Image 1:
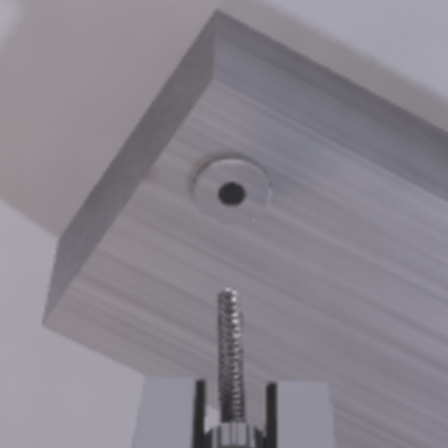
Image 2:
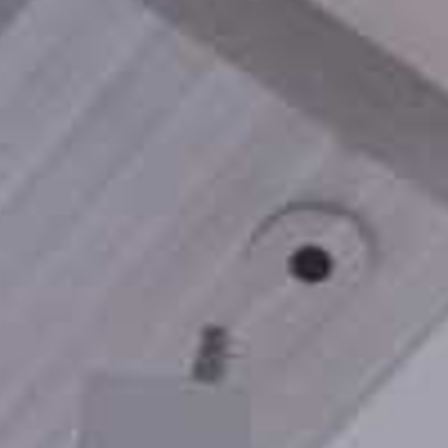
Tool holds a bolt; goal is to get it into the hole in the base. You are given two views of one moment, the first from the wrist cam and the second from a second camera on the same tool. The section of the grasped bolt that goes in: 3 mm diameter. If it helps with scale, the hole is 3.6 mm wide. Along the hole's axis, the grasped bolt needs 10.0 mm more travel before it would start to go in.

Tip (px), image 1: x=228, y=296
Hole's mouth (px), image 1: x=231, y=194
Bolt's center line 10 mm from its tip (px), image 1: x=230, y=366
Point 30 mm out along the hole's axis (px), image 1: x=228, y=372
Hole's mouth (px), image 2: x=311, y=264
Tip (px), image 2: x=217, y=338
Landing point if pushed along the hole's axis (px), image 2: x=221, y=252
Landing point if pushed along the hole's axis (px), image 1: x=229, y=241
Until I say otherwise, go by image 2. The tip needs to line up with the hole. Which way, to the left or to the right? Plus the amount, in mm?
7.2 mm right
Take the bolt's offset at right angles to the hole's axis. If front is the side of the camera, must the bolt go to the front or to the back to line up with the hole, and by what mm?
To the back, 0.9 mm.
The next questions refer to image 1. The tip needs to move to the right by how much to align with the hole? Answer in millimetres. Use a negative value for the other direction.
0.1
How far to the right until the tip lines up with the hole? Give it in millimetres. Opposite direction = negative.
0.1
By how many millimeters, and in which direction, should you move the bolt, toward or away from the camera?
7.3 mm toward the camera
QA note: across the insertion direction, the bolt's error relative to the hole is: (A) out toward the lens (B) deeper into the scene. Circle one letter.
B
